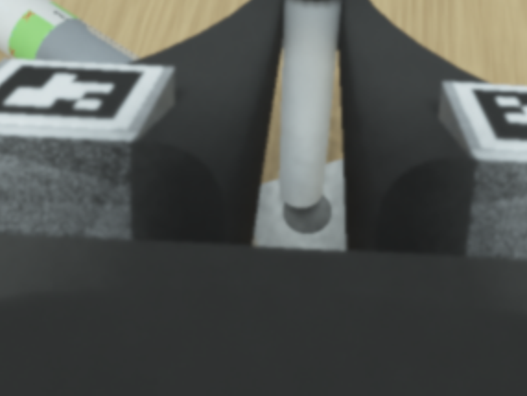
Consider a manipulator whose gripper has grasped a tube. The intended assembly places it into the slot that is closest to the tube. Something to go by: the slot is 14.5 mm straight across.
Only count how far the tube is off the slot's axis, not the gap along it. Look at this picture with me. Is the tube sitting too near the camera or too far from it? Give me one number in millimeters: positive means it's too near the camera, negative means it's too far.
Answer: -2 mm

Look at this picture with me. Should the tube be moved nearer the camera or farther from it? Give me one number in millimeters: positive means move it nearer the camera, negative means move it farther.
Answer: +2 mm

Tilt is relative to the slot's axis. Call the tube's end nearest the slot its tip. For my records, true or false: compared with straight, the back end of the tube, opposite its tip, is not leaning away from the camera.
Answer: False

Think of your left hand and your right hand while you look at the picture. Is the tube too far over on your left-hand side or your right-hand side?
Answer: It's too far over on the left-hand side.

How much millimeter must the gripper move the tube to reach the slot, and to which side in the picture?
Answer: 2 mm to the right
